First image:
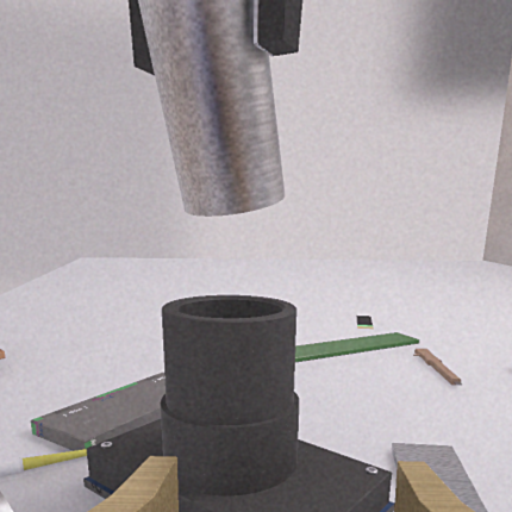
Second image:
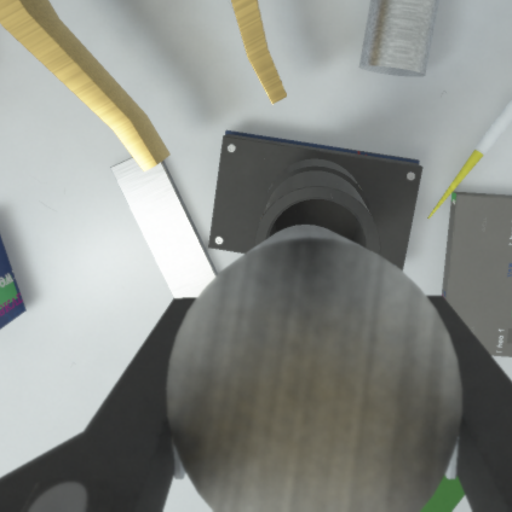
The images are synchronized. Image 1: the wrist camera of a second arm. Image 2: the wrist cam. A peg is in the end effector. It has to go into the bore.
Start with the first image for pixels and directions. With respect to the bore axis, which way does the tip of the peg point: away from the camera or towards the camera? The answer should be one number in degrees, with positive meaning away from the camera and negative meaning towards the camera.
13
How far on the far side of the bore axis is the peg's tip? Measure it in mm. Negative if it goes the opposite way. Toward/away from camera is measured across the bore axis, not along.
-4.1
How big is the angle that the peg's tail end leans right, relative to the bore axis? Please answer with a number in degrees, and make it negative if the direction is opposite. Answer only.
-9
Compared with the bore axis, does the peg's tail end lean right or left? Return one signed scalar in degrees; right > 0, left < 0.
-9
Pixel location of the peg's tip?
[234, 201]
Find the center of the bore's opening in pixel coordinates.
[230, 306]
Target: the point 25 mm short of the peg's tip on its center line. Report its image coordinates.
[220, 112]
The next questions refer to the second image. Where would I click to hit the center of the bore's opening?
[317, 248]
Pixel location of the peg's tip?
[305, 282]
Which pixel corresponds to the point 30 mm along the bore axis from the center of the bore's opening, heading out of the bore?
[319, 285]
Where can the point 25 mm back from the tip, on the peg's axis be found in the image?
[307, 302]
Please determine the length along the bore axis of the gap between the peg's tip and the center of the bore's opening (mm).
33.7
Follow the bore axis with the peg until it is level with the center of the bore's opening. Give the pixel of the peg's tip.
[306, 241]
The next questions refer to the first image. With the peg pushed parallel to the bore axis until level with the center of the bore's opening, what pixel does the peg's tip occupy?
[235, 308]
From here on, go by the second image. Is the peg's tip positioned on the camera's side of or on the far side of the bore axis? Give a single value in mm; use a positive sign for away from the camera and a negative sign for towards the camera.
-2.5
